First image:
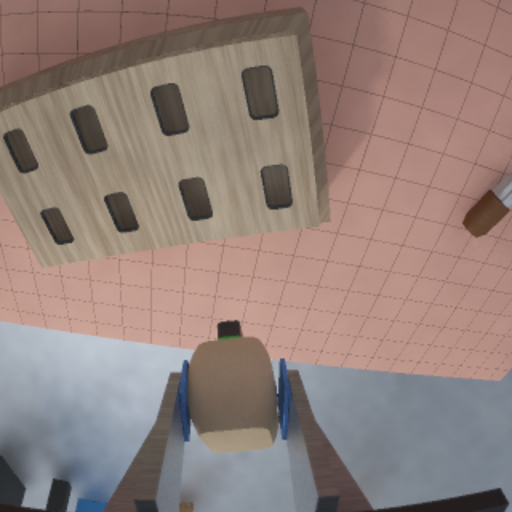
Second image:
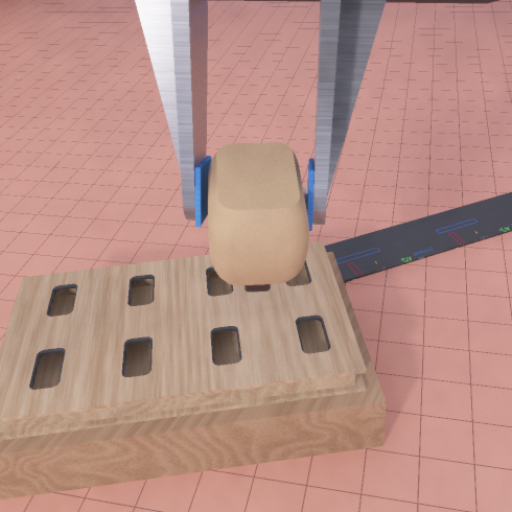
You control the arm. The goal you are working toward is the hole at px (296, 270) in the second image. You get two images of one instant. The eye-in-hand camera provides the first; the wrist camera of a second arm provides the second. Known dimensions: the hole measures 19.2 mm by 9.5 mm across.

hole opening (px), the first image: (260, 93)
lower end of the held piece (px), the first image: (231, 333)
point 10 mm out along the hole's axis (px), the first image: (260, 101)
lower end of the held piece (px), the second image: (255, 270)
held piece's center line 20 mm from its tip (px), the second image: (256, 225)
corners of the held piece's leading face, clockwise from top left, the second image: (242, 251), (265, 250), (269, 291), (245, 292)
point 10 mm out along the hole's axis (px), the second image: (295, 252)
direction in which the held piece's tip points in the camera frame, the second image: [-0.01, 0.69, 0.72]
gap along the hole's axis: 53.5 mm
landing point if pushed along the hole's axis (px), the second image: (266, 389)
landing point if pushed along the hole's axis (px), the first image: (237, 242)
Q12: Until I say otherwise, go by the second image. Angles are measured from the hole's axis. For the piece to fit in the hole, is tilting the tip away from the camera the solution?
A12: No
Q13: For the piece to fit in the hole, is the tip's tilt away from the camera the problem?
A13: Yes
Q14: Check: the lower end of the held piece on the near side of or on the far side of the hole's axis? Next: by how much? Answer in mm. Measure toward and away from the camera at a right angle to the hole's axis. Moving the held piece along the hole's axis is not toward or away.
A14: 67.5 mm to the near side
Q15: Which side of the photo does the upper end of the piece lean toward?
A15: The right.
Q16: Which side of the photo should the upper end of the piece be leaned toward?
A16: The left.
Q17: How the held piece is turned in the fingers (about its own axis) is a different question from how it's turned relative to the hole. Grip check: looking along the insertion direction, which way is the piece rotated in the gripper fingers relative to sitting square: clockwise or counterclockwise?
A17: Counterclockwise
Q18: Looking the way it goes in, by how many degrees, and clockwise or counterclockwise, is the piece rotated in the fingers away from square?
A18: It's rotated 8° counterclockwise away from square.
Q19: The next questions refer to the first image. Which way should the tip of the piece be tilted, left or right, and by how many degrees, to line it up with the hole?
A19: Right, 6 degrees
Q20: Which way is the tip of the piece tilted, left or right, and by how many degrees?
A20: Left, 6 degrees
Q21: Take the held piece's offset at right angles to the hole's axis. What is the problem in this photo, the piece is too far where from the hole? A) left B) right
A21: A
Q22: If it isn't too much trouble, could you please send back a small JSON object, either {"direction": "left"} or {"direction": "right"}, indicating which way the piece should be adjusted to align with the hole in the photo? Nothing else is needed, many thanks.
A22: {"direction": "right"}
